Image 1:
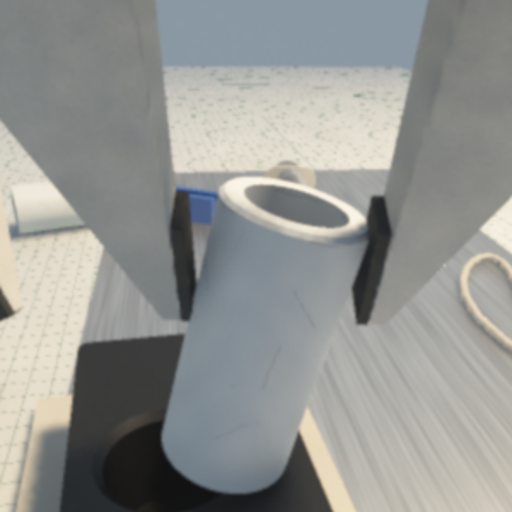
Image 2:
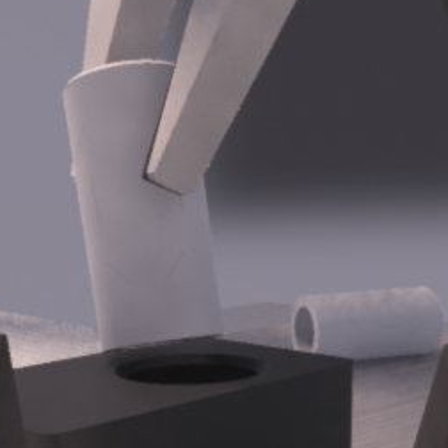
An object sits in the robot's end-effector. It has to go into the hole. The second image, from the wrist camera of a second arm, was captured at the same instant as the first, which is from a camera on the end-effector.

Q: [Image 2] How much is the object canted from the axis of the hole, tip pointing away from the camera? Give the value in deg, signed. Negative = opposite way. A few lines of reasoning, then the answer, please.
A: If it were straight, the object would be seen about 80° from end-on
It's seen about 92° from end-on
Its top leans 92 - 80 = 12° further from the camera, so its tip points nearer to the camera
Answer: -12
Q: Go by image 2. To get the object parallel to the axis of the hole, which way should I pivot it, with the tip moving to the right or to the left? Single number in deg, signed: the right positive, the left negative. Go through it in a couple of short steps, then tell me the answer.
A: Tip at [163, 343]
50 mm back along its center line: [130, 117]
If it were straight, that would be at [153, 106]
The difference has a component of 24.3 px to the left
At about 4.62 px/mm, that's 24.3 / 4.62 = 5.3 mm
Its top leans asin(5.3 / 50) = 6° that way, so its tip points to the right
Answer: -6
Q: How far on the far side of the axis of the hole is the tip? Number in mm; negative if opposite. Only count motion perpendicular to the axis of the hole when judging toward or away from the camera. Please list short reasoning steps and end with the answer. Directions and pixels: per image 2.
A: Image 2: tip at [163, 343], hole at [191, 368]
Image 1: tip at [225, 443], hole at [169, 455]
Let g be the gap along the axis, d the offset away from image 2's camera, and s the offset to the right in image 2
s ≈ -6.1 mm
In image 2 it looks 5.9 mm out along the axis: 0.98 g + 0.2 d = 5.9
In image 1 it looks 12.5 mm across the axis (right is positive): 0.78 d - 0.63 s = 12.5
Solving: g = 3.8 mm, d = 11.1 mm
Answer: 11.1
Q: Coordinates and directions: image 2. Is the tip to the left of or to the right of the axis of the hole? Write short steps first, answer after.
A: Tip at [163, 343], hole at [191, 368]
Gap along the axis ≈ 3.8 mm
Pushed straight in, it lands at [164, 359]
Its miss has a component of 27.1 px to the left
Scale that way ≈ 4.45 px/mm
Offset = 27.1 / 4.45 = 6.1 mm
Answer: left
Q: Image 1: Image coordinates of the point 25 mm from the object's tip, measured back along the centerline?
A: [252, 352]
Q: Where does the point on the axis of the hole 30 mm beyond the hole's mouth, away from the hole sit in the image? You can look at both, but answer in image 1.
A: [162, 342]
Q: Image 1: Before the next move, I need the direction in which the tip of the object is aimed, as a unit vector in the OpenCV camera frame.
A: [-0.25, 0.86, 0.44]
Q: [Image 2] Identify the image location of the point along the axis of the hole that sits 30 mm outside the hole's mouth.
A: [187, 225]
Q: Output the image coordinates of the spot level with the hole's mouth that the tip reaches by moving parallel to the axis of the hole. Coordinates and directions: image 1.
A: [225, 456]
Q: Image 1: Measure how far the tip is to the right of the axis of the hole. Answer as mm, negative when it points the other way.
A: 12.6
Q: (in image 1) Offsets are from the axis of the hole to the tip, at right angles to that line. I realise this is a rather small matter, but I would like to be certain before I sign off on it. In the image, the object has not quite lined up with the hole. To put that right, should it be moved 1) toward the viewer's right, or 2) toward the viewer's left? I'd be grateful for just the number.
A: 2
